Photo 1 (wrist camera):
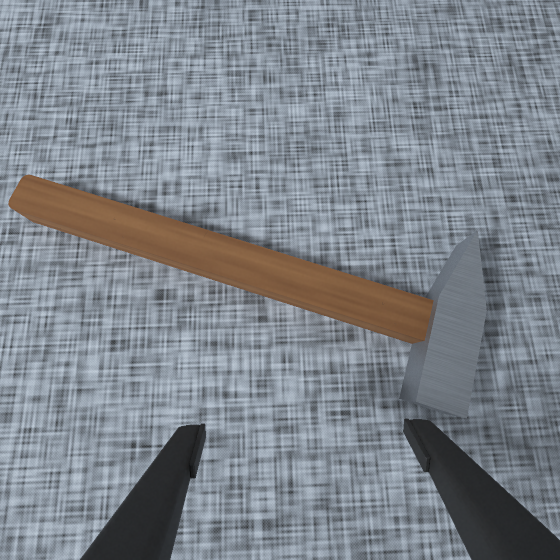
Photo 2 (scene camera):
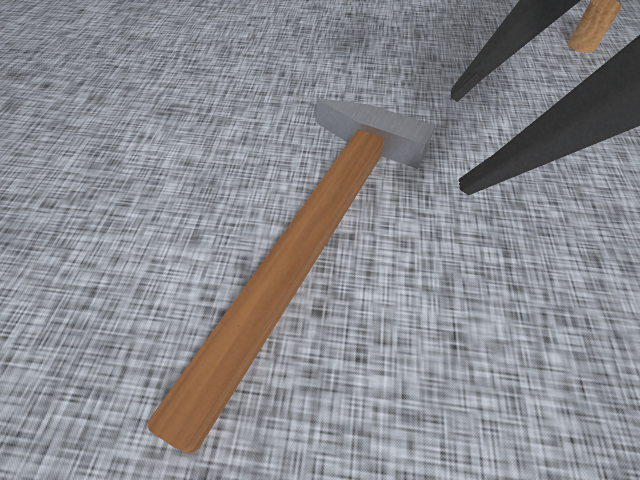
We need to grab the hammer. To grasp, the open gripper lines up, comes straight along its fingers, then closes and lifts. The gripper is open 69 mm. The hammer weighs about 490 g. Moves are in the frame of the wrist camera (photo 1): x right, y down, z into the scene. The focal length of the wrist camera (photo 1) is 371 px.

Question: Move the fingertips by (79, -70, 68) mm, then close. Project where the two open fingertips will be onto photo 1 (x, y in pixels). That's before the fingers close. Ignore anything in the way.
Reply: (380, 245) and (508, 243)

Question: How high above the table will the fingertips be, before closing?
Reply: 35 mm

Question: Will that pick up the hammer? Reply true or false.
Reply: false
